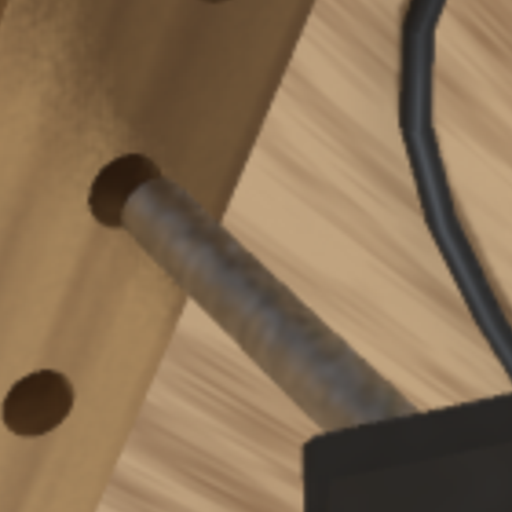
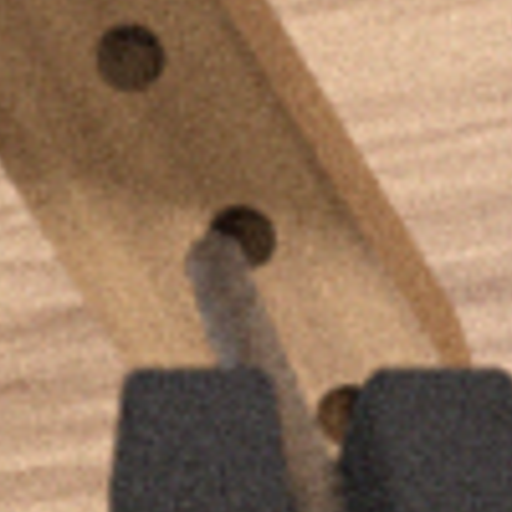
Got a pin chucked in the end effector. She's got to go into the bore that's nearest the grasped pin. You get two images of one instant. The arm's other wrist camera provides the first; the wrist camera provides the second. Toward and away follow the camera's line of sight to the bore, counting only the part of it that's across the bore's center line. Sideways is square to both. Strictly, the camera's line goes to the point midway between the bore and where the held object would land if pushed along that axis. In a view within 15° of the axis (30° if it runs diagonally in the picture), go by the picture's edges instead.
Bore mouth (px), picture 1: (126, 191)
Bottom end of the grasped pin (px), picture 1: (151, 207)
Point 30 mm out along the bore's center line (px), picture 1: (360, 411)
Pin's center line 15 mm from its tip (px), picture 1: (283, 336)
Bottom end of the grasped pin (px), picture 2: (213, 262)
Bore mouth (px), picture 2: (240, 239)
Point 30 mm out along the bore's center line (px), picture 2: (234, 411)
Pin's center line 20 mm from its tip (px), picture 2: (257, 378)
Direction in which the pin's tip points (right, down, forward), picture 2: [-0.01, -0.17, 0.98]
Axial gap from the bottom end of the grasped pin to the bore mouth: 6 mm
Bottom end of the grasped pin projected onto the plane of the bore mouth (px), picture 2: (216, 235)
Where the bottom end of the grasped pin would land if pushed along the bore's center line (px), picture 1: (113, 171)

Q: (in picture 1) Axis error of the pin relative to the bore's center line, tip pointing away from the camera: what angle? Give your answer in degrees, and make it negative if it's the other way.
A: -10

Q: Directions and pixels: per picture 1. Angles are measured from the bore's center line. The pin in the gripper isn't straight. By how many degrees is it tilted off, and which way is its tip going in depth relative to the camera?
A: 10°, tip toward the camera

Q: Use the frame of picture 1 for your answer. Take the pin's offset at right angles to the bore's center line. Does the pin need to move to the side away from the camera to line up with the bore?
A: Yes

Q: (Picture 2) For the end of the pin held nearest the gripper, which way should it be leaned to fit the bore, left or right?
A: left

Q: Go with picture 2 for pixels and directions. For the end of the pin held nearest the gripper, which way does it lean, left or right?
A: right
